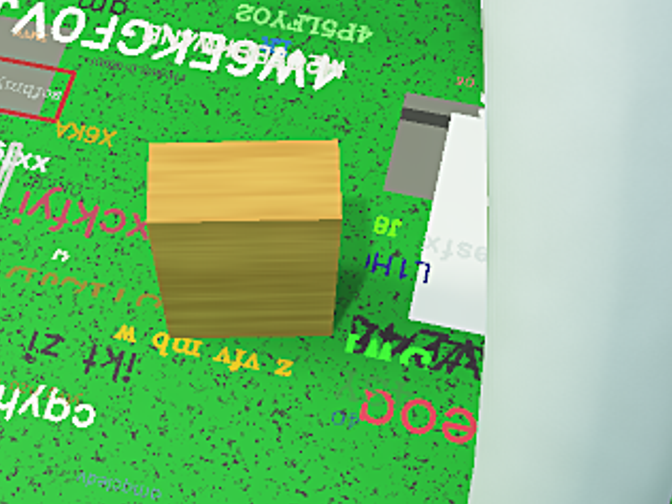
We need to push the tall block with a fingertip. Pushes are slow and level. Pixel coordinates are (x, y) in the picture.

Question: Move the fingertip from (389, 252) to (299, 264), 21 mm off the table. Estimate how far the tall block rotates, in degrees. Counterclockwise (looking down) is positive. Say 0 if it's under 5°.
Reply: 0
